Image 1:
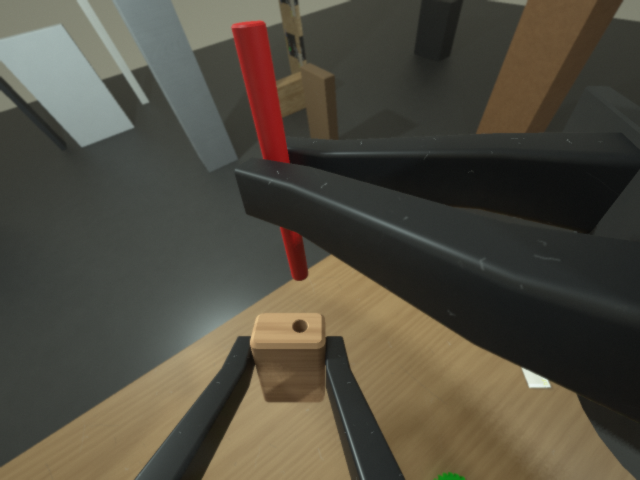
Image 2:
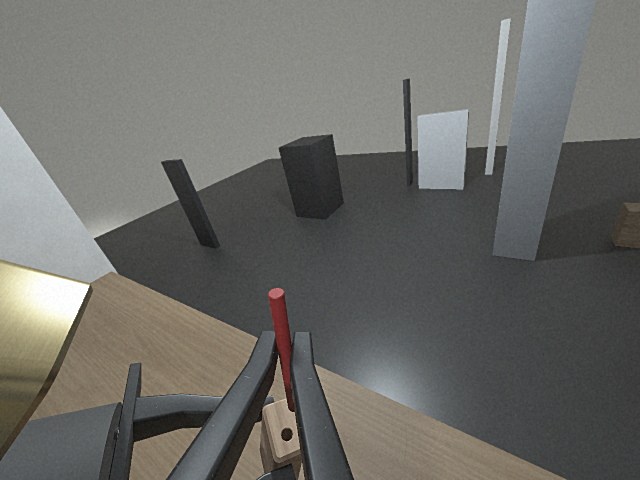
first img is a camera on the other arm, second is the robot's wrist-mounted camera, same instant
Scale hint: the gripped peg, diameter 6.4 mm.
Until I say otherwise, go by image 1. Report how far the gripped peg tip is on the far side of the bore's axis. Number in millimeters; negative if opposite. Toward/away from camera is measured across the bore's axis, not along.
0.8
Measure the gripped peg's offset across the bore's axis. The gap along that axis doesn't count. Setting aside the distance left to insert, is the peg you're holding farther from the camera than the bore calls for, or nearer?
Farther
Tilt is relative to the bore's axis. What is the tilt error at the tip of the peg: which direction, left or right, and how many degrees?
Right, 5°
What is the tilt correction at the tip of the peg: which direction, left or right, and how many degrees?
Left, 5°
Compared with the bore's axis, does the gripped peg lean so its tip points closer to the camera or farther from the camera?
Farther
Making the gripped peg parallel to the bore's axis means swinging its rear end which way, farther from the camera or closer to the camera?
Farther
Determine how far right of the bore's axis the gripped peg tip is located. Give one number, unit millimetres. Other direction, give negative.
1.4
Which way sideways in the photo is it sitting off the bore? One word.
right
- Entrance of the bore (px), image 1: (300, 325)
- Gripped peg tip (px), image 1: (300, 274)
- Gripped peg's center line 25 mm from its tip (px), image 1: (290, 225)
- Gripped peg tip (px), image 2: (294, 406)
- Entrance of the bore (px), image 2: (287, 434)
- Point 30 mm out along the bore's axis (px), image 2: (291, 402)
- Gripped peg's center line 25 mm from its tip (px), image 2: (289, 374)
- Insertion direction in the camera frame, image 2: [-0.14, 0.88, 0.45]
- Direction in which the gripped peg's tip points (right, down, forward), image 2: [0.05, 0.89, 0.46]
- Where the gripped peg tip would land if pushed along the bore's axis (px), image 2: (289, 435)
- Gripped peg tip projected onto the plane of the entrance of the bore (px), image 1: (303, 323)
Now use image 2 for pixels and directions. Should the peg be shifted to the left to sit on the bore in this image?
Yes
